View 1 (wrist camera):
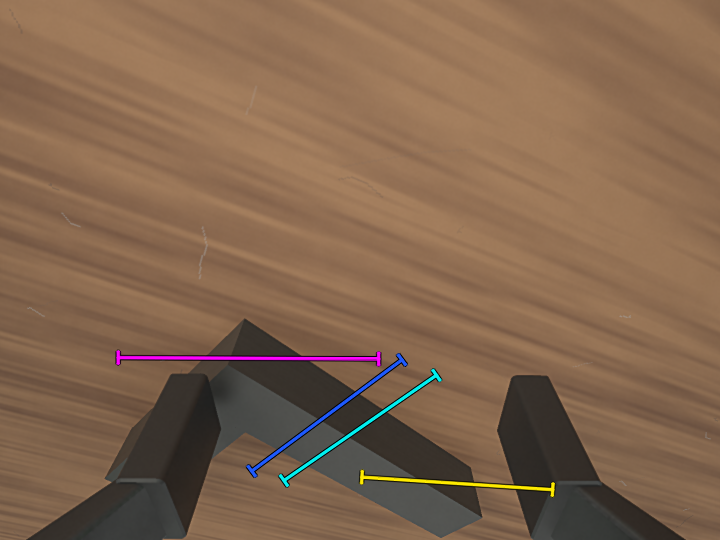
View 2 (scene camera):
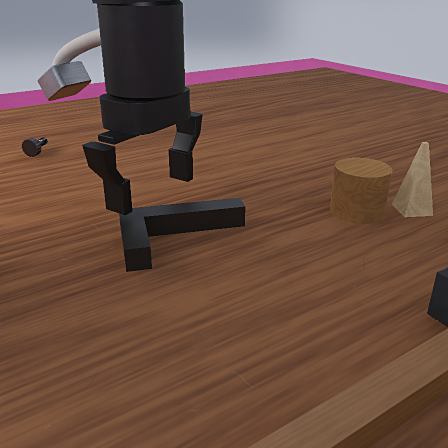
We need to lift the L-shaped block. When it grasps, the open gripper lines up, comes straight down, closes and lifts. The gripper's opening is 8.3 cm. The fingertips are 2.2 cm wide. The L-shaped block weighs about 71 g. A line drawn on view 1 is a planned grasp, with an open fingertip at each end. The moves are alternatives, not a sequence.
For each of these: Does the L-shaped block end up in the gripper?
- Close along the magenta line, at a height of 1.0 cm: No
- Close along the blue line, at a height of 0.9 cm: Yes
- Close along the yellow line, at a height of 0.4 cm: No
